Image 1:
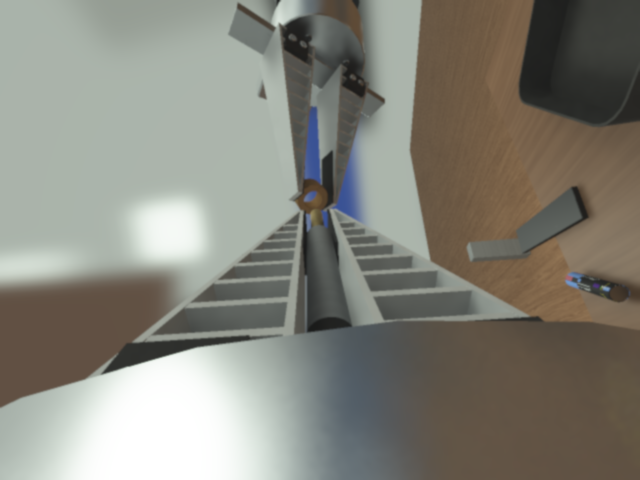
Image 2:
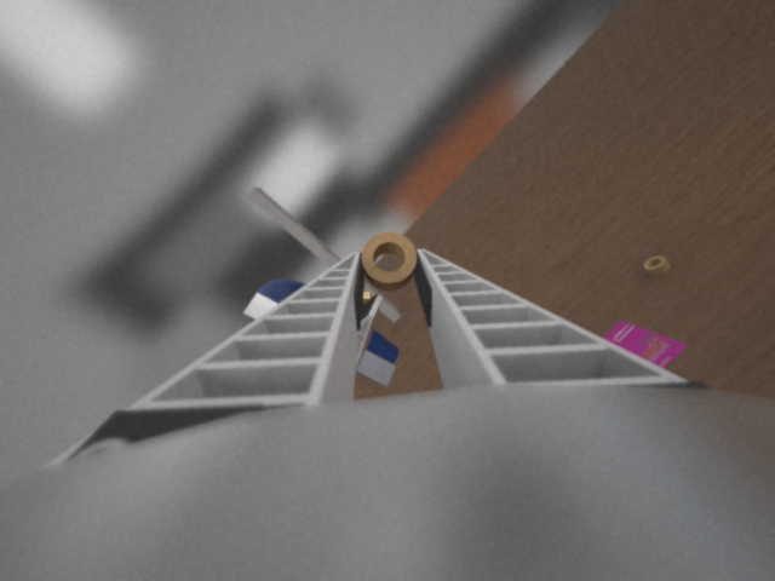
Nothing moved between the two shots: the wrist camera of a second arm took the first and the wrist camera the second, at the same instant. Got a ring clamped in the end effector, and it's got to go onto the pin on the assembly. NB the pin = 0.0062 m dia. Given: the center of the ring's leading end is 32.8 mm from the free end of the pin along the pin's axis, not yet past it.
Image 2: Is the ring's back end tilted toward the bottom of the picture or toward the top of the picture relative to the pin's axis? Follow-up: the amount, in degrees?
3.9° down
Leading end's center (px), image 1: (313, 200)
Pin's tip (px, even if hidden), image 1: (316, 213)
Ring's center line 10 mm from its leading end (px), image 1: (308, 193)
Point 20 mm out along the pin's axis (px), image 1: (315, 203)
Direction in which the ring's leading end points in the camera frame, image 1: [0.34, 0.53, -0.77]
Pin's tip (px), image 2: (366, 295)
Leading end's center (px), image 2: (389, 267)
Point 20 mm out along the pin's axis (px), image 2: (380, 281)
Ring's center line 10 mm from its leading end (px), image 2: (389, 257)
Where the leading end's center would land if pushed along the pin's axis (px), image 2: (365, 292)
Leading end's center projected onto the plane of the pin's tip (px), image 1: (314, 215)
